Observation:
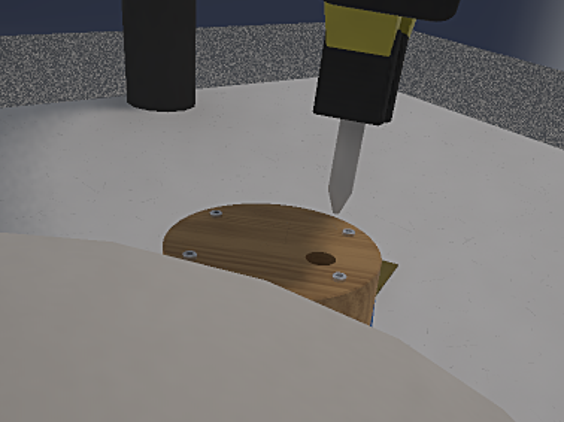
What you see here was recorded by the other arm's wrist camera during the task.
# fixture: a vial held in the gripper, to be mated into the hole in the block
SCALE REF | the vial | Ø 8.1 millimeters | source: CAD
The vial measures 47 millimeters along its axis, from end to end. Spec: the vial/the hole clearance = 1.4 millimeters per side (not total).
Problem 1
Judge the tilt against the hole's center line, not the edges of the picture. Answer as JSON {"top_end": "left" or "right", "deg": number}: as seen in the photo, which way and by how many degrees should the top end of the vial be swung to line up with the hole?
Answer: {"top_end": "left", "deg": 3}
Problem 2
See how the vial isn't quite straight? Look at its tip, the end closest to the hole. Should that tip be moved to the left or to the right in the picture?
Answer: Right
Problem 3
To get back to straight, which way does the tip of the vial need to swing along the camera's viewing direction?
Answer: Away from the camera
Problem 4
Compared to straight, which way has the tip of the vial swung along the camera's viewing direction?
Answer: Toward the camera
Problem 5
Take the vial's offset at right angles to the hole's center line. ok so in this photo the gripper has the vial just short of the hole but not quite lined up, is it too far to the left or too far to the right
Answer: too far to the right
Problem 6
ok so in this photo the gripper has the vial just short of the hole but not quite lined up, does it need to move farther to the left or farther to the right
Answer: farther to the left
